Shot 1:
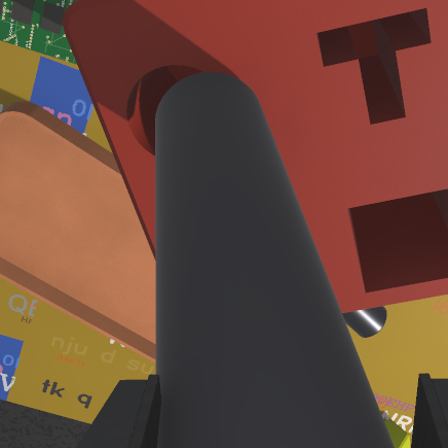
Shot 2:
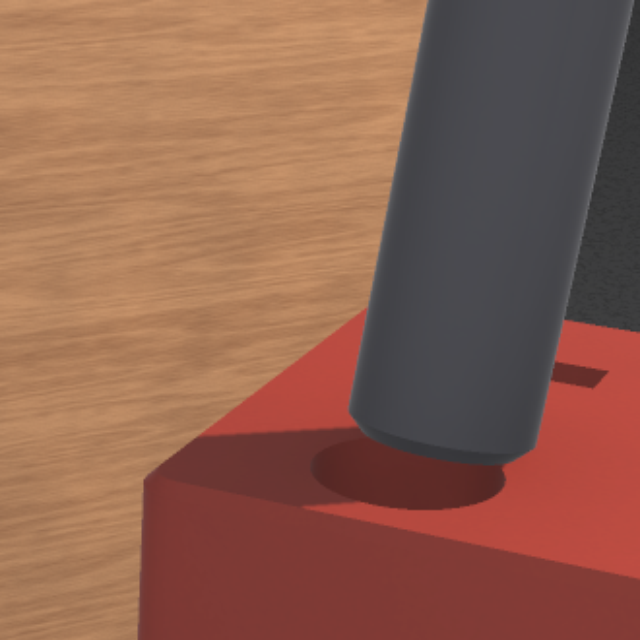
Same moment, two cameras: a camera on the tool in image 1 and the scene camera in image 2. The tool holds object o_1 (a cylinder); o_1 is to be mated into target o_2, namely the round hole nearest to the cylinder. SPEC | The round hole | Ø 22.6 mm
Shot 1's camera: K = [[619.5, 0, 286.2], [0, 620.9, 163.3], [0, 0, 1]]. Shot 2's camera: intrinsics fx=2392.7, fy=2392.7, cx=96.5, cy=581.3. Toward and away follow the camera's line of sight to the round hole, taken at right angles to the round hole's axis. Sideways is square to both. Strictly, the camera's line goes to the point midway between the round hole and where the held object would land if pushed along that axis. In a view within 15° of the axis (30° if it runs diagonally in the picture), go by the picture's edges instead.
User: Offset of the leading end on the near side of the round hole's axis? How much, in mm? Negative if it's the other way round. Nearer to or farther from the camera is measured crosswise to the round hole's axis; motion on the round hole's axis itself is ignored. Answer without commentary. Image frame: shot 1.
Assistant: 2.3
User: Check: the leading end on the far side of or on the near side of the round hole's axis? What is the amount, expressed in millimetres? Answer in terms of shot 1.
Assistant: near side, 2.3 mm
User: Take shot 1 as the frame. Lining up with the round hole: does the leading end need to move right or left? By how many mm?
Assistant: left, 6.0 mm
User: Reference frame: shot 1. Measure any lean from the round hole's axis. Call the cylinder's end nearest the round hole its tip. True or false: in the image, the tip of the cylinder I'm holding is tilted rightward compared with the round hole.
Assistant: False
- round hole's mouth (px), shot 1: (180, 116)
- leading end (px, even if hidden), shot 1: (209, 119)
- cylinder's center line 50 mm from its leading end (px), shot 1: (237, 264)
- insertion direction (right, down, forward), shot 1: [0.00, -0.45, 0.89]
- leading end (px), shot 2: (438, 442)
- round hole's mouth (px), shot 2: (407, 472)
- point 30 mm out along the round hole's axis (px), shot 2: (429, 220)
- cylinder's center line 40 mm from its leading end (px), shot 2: (509, 100)
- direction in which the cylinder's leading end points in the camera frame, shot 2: [-0.16, 0.94, 0.29]
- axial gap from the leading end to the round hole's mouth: 1.9 mm
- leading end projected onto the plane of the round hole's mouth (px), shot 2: (437, 457)
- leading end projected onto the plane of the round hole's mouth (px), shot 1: (210, 116)
